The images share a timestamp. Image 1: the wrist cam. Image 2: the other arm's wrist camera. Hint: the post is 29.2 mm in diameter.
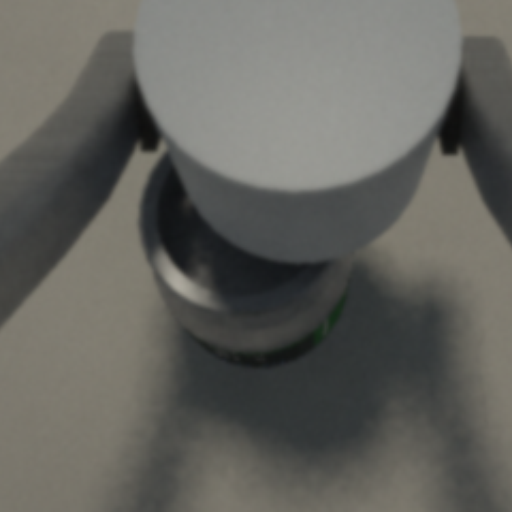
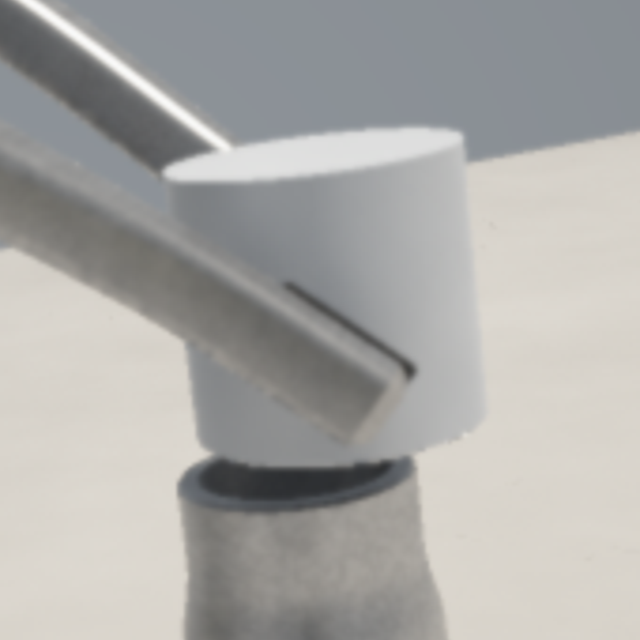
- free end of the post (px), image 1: (243,208)
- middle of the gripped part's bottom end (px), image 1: (302,139)
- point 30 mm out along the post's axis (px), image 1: (222,133)
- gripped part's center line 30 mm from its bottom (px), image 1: (298,39)
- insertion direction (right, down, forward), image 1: [-0.03, 0.42, 0.91]
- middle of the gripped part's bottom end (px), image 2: (340,423)
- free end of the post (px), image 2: (294,469)
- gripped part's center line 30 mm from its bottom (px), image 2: (312,167)
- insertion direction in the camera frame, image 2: [0.14, 0.97, 0.20]
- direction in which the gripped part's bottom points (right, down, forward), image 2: [0.14, 0.97, 0.20]
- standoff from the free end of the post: 7.9 mm
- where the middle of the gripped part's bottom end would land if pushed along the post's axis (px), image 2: (347,487)
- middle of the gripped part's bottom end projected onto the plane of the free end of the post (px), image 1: (303,158)
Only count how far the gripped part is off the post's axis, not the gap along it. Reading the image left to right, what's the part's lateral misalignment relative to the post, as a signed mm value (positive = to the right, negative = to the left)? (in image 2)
+6.0 mm
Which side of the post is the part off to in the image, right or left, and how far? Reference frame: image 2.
Right, 6.0 mm
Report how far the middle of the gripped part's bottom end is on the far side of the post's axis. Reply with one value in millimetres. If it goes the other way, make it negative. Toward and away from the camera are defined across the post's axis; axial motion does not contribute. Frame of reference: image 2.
-9.4
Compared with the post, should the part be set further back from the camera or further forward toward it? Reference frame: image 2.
Further back
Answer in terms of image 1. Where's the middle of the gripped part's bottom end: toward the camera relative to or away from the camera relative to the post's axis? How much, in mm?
away, 6.0 mm
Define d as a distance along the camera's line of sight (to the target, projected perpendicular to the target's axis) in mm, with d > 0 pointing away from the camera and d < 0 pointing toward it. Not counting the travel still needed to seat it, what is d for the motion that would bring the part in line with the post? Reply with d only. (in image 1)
-6.0
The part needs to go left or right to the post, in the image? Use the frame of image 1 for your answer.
Left
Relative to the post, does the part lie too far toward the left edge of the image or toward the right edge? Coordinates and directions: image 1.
It lies too far toward the right edge.
